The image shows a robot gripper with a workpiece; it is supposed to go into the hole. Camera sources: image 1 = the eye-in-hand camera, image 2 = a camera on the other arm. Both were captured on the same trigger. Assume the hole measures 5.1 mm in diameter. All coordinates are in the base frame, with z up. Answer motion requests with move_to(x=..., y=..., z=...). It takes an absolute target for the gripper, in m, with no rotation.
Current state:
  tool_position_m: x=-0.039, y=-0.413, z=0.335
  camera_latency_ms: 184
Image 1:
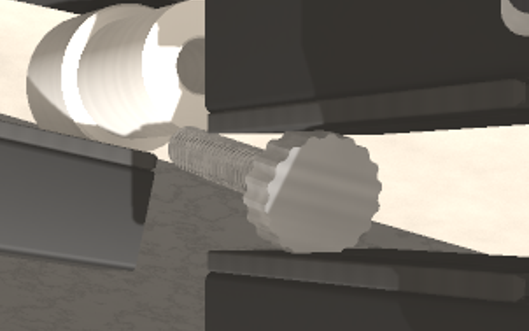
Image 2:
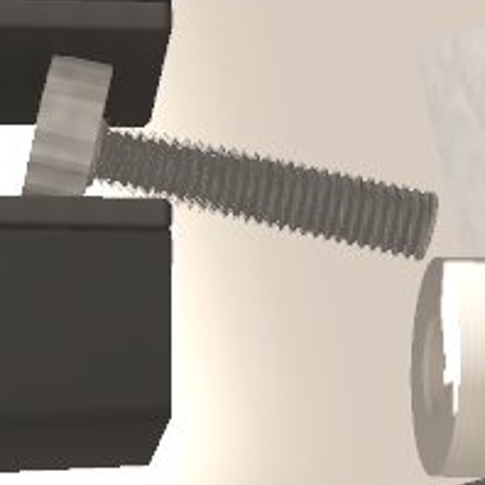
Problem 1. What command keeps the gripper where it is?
move_to(x=-0.039, y=-0.413, z=0.335)
